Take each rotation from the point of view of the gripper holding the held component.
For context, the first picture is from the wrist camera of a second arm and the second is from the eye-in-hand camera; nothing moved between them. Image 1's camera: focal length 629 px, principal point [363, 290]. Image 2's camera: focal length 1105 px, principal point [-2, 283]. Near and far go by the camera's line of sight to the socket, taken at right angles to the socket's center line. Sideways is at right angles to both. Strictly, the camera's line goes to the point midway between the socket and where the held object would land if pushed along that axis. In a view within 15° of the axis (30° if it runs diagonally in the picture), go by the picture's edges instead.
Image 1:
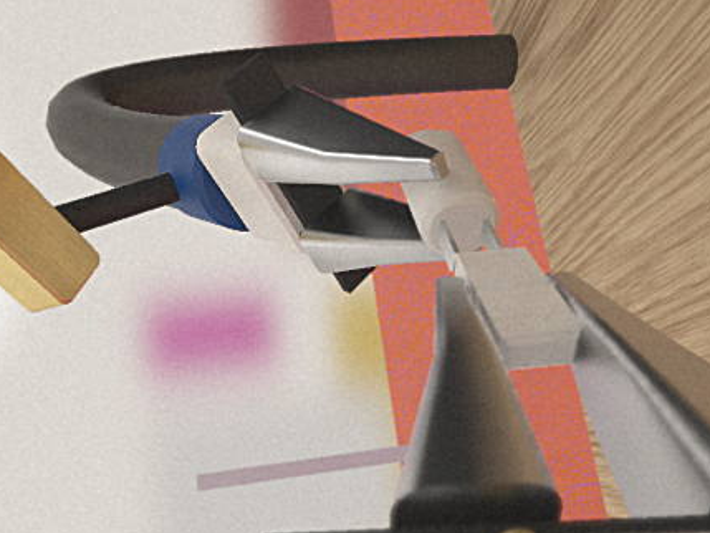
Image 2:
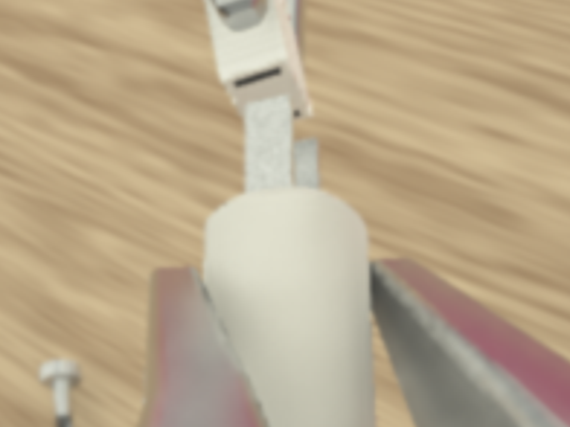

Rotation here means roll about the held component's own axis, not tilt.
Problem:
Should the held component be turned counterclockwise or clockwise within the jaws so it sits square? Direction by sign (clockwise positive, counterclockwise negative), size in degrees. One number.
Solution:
29

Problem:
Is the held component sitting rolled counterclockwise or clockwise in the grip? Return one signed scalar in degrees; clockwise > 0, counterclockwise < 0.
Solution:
-29
